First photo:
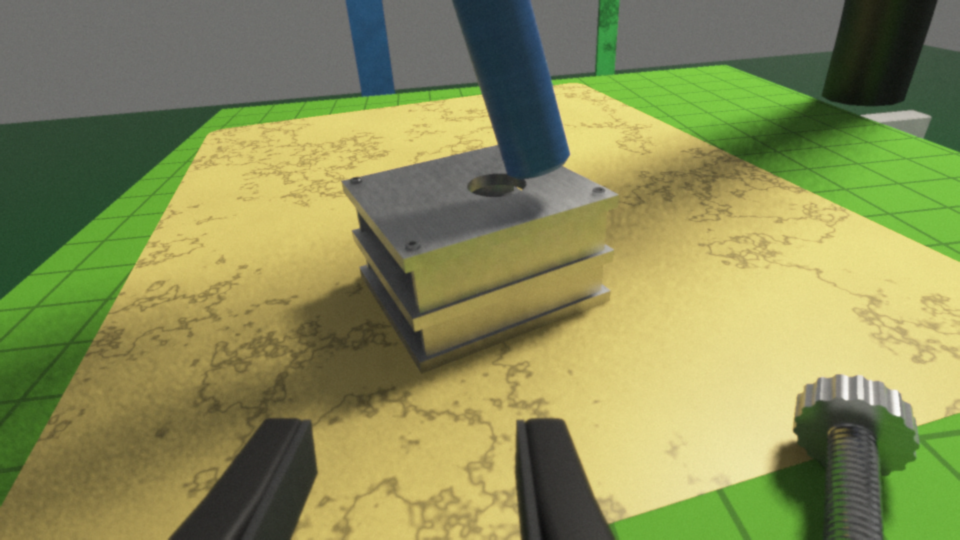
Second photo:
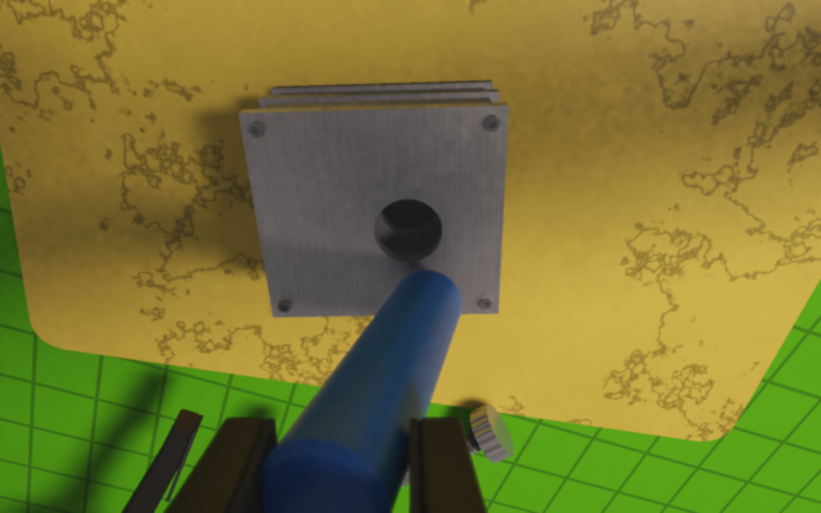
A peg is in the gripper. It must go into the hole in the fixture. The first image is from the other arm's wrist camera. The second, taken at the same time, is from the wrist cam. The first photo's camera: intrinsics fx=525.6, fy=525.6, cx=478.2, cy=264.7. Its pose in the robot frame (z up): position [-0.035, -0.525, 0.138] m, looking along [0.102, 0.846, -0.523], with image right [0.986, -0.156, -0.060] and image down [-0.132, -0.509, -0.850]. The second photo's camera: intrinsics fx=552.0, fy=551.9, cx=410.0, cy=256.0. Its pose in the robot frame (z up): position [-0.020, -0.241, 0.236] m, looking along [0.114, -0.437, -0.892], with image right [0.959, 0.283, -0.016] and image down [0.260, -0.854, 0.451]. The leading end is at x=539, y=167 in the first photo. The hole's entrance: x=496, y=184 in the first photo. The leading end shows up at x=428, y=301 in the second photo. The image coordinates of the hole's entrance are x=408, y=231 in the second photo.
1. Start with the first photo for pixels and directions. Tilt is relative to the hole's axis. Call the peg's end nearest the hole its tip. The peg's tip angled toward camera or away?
toward
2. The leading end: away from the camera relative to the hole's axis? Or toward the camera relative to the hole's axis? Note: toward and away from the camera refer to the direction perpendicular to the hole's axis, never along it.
toward
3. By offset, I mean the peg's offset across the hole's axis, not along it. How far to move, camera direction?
16 mm away from the camera.
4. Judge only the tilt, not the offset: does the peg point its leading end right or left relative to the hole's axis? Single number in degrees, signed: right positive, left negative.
15
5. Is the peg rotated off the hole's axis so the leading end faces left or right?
right
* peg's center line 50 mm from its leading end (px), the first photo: x=500, y=31
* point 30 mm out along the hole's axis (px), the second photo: x=406, y=270
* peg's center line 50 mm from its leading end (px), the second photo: x=397, y=360
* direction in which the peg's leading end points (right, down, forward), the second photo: [0.21, -0.25, 0.95]
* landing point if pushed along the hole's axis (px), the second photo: x=428, y=283
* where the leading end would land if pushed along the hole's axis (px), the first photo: x=539, y=198
